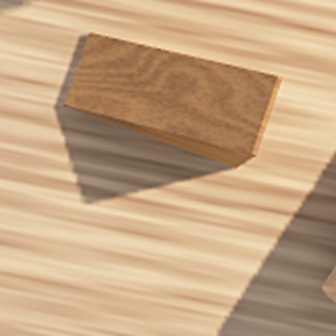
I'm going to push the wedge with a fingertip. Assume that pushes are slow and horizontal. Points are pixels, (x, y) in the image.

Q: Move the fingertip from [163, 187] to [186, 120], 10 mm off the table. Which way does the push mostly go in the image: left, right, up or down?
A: up

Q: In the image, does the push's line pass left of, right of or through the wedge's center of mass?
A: Through it

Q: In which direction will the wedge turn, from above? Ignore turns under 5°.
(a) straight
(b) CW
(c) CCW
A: a
